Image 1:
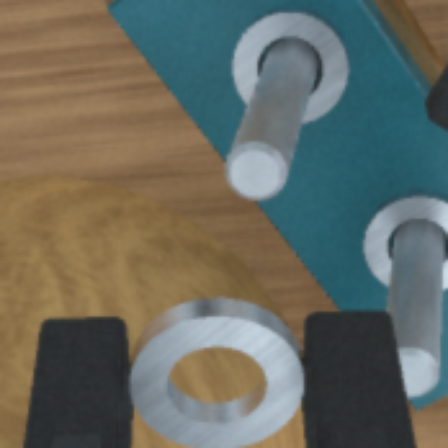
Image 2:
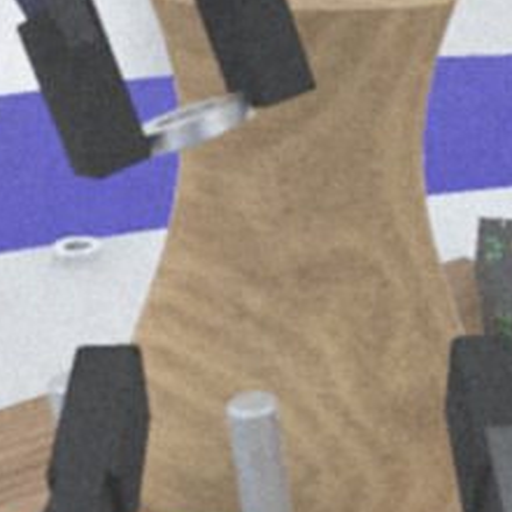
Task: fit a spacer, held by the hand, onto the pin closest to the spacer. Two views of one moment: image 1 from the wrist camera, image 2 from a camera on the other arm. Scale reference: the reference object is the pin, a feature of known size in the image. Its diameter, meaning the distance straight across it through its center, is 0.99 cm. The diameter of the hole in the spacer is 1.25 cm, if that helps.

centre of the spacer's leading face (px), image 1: (216, 365)
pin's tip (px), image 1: (254, 174)
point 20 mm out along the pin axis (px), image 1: (236, 230)
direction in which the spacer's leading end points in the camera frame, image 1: [0.01, -0.66, 0.75]
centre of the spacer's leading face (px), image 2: (195, 134)
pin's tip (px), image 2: (251, 400)
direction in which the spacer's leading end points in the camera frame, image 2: [0.32, 0.85, 0.41]
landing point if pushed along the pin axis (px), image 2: (233, 398)
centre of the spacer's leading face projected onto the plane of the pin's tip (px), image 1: (268, 193)

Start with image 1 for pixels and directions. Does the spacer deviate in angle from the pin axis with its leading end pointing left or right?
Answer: left

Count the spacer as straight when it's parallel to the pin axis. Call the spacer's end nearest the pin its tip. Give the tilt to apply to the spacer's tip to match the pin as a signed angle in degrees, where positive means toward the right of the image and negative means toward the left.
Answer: +12°

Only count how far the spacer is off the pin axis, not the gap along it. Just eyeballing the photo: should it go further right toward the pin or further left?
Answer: It should go further left.

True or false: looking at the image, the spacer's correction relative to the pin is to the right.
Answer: False

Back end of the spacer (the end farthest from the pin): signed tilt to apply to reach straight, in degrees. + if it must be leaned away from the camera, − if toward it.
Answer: -4°

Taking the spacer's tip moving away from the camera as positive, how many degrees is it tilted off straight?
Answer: -4°

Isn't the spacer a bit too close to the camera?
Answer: No

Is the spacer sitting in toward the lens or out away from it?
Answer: out
